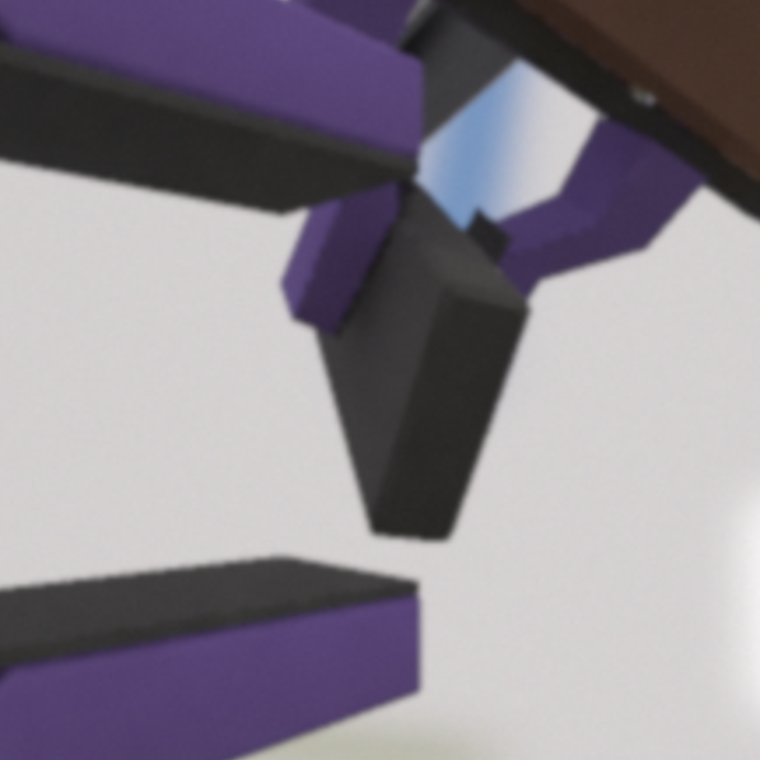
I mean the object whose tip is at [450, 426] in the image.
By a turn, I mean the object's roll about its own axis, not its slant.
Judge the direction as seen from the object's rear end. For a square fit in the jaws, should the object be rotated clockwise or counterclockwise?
counterclockwise
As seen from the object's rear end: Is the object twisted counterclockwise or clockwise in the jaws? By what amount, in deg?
11° clockwise
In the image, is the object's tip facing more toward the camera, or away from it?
toward
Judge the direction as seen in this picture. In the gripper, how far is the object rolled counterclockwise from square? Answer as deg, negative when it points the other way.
11
